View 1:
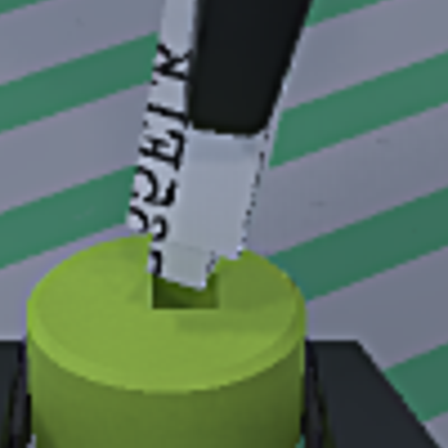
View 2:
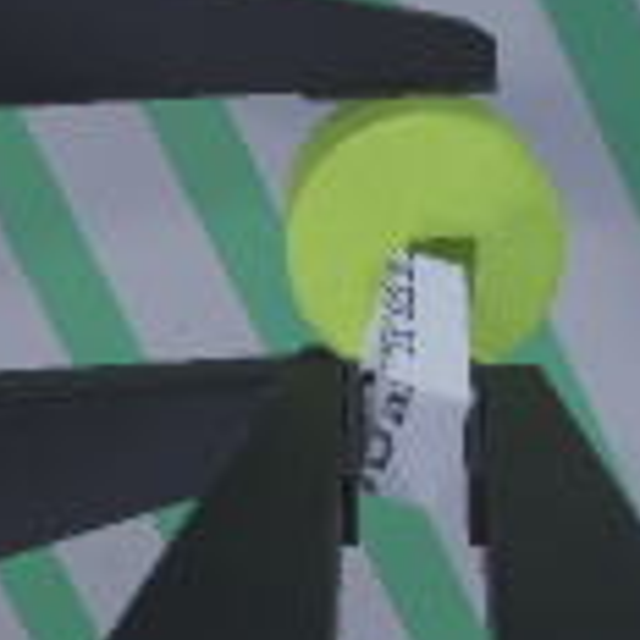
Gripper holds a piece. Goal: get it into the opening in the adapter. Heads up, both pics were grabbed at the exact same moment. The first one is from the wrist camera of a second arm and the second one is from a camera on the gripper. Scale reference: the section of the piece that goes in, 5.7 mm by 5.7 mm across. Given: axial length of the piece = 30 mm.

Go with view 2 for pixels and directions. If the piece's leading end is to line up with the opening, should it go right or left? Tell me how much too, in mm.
3 mm right
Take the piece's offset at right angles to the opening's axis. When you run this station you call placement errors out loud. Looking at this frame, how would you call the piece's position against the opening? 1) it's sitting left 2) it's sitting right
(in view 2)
1
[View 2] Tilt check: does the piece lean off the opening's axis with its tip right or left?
right
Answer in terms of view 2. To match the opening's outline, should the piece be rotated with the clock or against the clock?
against
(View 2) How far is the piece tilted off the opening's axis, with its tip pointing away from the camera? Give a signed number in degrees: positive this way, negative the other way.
-7
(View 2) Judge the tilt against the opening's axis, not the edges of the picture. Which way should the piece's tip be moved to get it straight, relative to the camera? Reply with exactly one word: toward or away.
away
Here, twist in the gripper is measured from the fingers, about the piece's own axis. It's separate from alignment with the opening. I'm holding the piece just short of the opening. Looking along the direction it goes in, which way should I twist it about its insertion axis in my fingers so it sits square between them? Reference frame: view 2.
Counterclockwise
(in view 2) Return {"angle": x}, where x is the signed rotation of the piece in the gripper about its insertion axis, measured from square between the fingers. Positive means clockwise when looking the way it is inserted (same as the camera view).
{"angle": 17}
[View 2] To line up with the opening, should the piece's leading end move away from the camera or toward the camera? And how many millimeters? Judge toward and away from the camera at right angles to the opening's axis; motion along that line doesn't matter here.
1 mm away
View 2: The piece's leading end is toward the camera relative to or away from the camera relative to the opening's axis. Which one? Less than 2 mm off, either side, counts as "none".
none
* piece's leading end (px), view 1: (183, 265)
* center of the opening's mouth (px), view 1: (184, 291)
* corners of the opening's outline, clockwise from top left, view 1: (151, 273), (216, 273), (218, 309), (150, 309)
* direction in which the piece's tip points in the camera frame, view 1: [-0.15, 0.77, 0.62]
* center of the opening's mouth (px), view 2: (442, 270)
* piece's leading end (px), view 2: (412, 284)
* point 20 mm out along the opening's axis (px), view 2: (466, 334)
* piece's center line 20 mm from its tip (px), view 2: (412, 385)
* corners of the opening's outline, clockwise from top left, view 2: (409, 239), (476, 237), (475, 300), (409, 303)
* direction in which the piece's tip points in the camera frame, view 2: [0.00, -0.44, 0.90]
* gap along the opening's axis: 5 mm
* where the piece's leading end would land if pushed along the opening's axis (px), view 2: (408, 269)
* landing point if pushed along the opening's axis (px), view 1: (182, 310)
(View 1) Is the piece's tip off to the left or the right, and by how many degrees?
The left, 9°
